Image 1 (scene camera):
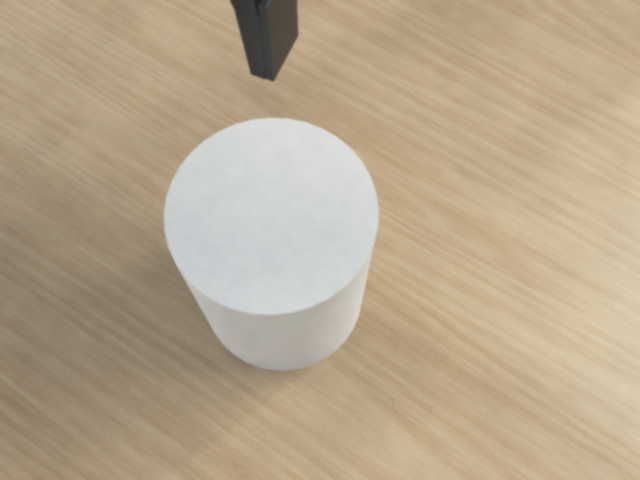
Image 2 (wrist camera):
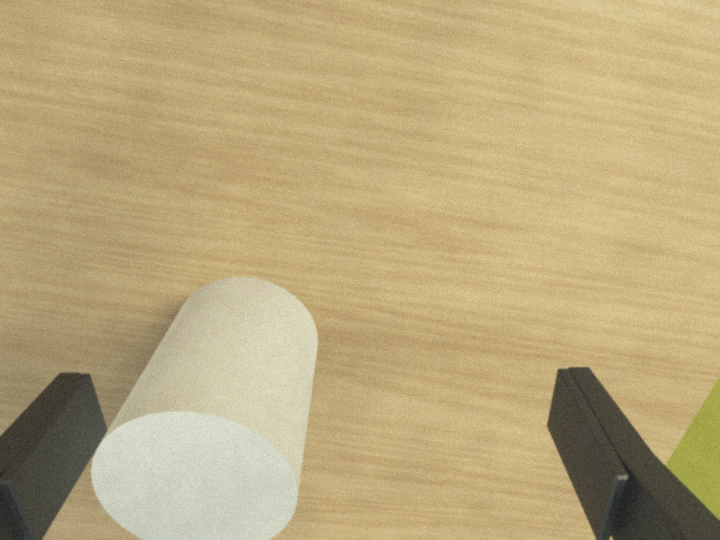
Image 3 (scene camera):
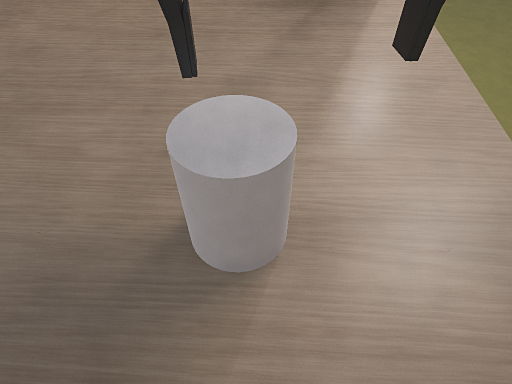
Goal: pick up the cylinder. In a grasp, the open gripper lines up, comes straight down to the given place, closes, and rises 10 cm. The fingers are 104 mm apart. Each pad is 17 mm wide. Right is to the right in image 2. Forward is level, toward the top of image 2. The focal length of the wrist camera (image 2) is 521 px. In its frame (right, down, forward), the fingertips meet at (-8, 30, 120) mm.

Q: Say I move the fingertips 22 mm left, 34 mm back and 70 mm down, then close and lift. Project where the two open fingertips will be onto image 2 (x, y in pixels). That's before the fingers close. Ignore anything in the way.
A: (145, 346) and (417, 343)

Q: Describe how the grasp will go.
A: It's held firmly, and lifts cleanly.

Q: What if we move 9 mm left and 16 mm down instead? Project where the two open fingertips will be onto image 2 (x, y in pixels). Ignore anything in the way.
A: (95, 358) and (497, 354)

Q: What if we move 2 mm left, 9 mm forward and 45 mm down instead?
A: (153, 275) and (500, 270)
